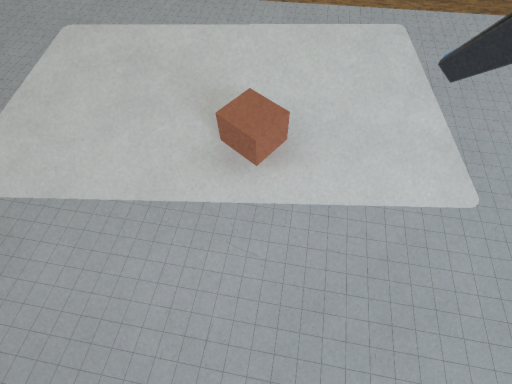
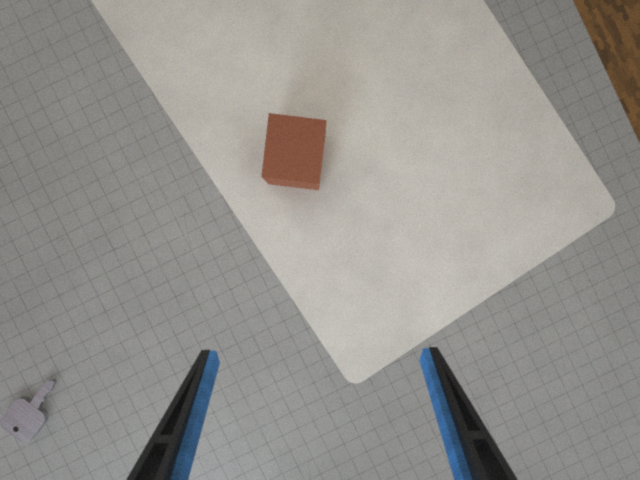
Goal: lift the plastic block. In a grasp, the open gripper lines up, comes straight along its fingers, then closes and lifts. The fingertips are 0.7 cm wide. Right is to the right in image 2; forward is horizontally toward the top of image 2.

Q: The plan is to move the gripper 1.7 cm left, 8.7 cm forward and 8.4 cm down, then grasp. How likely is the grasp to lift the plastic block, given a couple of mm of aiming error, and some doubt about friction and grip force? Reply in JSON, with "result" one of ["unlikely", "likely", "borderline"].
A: {"result": "borderline"}

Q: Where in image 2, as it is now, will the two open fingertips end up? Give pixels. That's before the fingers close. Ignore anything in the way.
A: (233, 160) and (349, 159)

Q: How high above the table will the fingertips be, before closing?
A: 2.7 cm

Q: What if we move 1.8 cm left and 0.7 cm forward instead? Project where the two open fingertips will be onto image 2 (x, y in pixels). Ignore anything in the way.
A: (167, 336) and (369, 334)
